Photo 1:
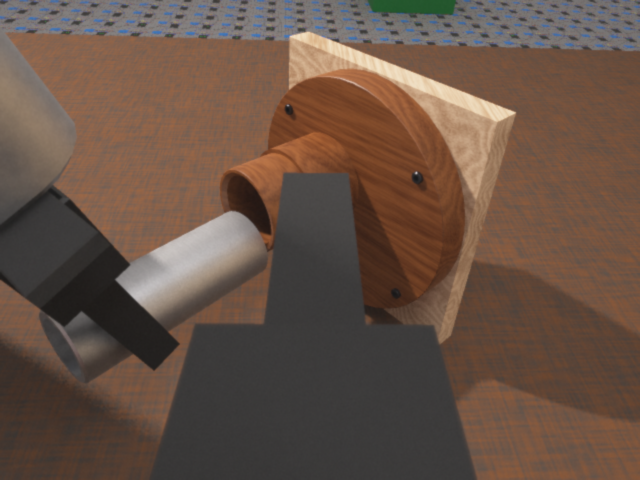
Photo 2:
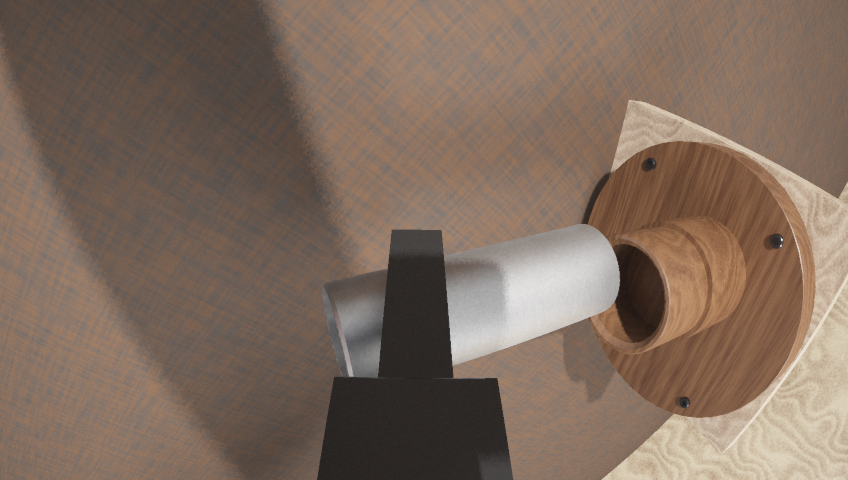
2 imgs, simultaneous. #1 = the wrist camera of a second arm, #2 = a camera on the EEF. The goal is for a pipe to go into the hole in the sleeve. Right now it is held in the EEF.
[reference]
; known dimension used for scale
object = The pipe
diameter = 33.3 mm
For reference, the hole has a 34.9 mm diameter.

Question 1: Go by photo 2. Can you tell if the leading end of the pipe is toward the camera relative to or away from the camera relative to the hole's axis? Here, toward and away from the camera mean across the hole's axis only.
away
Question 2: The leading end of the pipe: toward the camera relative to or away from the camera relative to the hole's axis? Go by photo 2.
away
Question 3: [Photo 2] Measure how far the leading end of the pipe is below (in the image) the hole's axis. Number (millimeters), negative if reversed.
-12
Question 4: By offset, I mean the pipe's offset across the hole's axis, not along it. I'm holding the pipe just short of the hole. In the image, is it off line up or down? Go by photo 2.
up
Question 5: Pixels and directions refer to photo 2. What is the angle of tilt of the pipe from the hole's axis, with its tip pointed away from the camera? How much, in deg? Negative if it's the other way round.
-4
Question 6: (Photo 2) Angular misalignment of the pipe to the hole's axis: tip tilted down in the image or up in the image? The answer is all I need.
up
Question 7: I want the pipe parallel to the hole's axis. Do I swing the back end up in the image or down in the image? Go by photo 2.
up
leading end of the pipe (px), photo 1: [244, 242]
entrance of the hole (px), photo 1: [245, 212]
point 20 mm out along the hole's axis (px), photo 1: [208, 228]
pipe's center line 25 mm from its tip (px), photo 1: [202, 266]
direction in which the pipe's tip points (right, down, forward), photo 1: [0.67, -0.43, 0.61]
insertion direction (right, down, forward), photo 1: [0.73, -0.39, 0.55]
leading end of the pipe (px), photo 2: [587, 268]
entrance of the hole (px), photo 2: [621, 295]
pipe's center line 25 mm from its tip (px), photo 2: [532, 286]
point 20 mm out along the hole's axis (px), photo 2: [579, 307]
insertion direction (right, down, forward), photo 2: [0.92, -0.11, 0.37]
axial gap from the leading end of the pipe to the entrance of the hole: 2 mm
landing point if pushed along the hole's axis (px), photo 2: [590, 268]
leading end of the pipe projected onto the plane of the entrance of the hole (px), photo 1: [246, 241]
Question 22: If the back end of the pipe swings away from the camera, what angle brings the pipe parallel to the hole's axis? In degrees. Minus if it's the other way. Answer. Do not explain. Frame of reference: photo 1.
4
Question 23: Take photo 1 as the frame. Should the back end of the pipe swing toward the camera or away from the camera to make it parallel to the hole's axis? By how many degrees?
away, 4°
